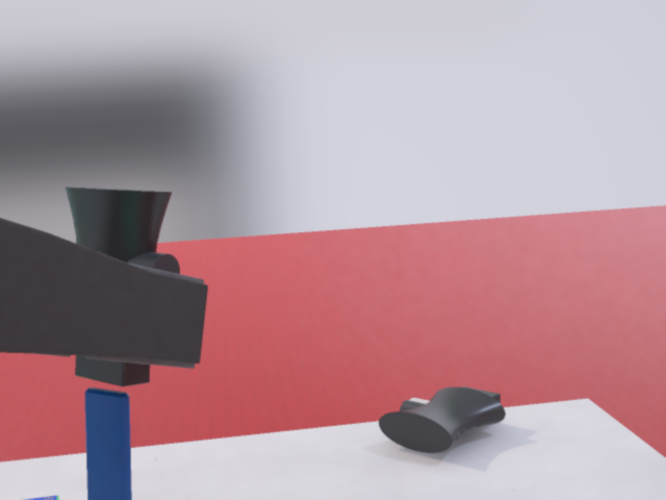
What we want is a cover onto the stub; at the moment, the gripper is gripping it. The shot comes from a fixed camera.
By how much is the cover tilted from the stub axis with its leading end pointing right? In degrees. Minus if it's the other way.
-2.9

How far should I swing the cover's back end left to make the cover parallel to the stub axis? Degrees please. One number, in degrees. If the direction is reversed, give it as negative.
2.9

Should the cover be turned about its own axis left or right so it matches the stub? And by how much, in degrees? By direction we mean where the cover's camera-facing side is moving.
right, 8.8°

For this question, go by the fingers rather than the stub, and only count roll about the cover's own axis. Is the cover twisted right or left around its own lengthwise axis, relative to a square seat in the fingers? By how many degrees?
left, 8.7°
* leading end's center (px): (111, 379)
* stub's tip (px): (106, 390)
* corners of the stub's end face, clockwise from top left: (86, 388), (91, 387), (127, 392), (122, 393)
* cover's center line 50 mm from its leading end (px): (116, 212)
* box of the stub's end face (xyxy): [86, 387, 127, 393]
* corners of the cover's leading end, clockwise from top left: (73, 375), (101, 371), (150, 383), (122, 387)
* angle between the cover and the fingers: 79.4°
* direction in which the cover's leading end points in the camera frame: [-0.04, 1.00, 0.06]
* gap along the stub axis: 2.9 mm
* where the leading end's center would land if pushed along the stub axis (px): (112, 389)
